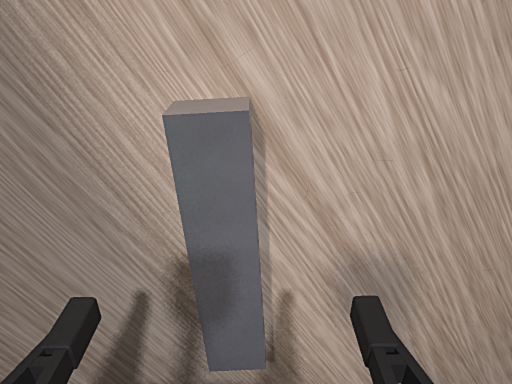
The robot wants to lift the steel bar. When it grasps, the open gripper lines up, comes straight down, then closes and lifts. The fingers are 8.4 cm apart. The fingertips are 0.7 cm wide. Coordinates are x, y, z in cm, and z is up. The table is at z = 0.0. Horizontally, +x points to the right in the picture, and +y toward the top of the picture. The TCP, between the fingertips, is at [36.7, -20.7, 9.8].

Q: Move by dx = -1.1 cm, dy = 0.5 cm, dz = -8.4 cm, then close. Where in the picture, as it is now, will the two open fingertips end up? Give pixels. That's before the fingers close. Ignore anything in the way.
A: [137, 182] and [293, 181]

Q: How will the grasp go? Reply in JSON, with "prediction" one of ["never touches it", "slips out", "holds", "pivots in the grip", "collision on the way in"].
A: {"prediction": "pivots in the grip"}

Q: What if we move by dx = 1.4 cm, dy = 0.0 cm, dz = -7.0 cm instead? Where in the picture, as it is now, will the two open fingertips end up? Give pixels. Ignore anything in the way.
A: [179, 203] and [344, 202]

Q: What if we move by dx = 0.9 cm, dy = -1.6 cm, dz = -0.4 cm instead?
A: [137, 331] and [366, 330]
